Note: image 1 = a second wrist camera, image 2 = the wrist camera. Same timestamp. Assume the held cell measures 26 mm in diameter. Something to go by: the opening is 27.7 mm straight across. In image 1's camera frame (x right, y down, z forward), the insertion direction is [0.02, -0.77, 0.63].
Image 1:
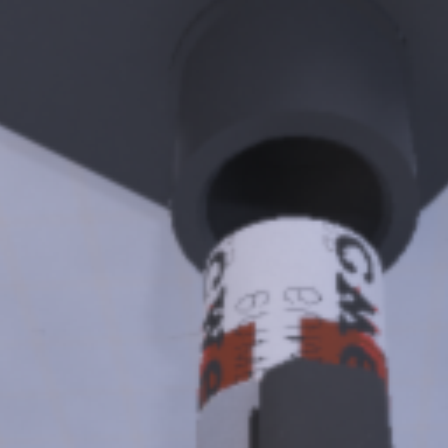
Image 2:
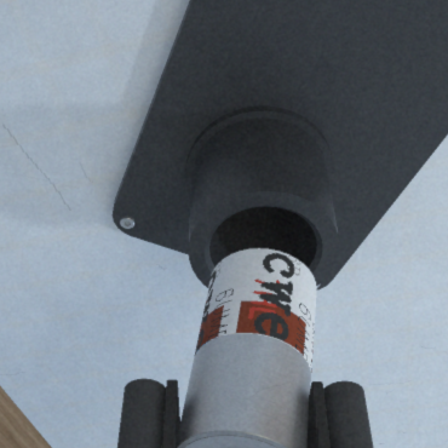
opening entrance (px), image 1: (294, 216)
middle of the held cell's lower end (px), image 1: (292, 276)
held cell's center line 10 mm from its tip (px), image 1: (293, 331)
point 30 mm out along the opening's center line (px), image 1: (299, 360)
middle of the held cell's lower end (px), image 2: (262, 287)
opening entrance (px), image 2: (263, 253)
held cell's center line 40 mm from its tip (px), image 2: (244, 425)
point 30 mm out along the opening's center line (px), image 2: (268, 342)
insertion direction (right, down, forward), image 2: [0.02, -0.77, 0.63]
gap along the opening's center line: 13 mm
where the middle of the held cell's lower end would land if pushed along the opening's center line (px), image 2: (261, 251)
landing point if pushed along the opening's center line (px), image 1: (290, 218)
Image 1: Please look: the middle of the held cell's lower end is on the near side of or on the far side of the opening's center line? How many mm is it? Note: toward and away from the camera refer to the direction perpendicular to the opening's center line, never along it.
0 mm
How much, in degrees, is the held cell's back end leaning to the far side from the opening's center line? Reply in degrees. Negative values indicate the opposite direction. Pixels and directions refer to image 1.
8
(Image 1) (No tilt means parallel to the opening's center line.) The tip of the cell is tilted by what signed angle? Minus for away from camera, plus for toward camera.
+8°
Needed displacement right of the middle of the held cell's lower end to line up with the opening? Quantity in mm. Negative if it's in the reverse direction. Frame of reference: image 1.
1
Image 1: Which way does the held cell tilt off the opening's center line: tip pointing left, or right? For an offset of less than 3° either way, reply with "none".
none
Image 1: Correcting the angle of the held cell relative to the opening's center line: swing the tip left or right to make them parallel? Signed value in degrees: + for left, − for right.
1
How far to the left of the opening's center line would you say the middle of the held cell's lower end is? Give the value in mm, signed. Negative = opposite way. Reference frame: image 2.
1
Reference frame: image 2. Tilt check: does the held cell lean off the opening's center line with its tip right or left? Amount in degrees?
right, 8°
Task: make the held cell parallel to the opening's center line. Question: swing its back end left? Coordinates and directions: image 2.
no
